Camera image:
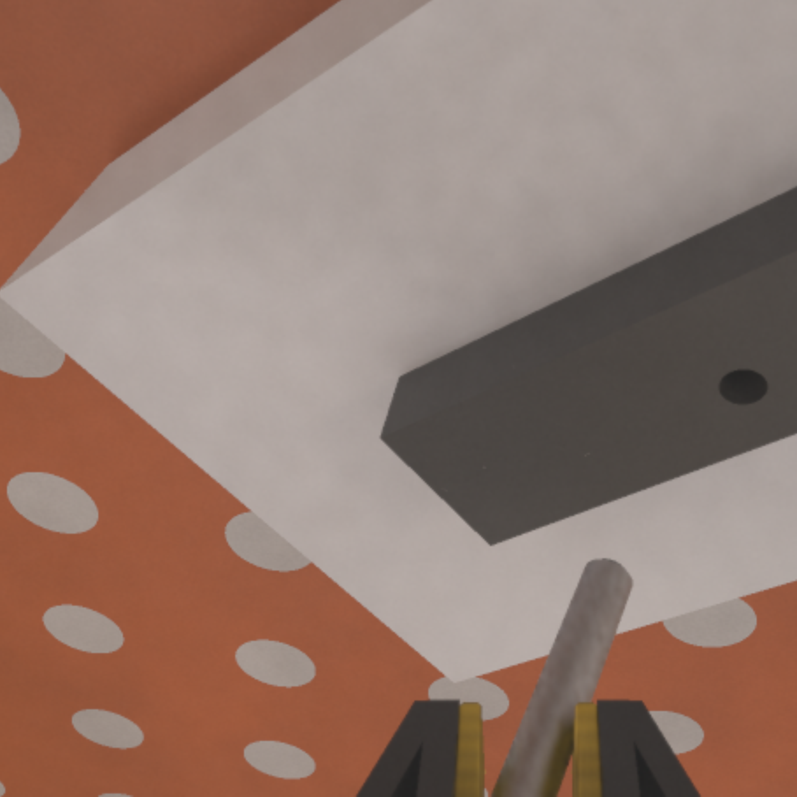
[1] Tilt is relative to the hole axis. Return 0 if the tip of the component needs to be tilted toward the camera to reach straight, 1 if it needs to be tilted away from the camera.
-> 0

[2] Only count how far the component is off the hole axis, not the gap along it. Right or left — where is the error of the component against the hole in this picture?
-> Left

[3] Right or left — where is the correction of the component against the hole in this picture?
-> Right

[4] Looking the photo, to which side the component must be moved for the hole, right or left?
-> Right

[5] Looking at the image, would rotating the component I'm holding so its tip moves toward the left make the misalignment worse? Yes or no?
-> No

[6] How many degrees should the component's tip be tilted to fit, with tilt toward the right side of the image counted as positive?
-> -15°
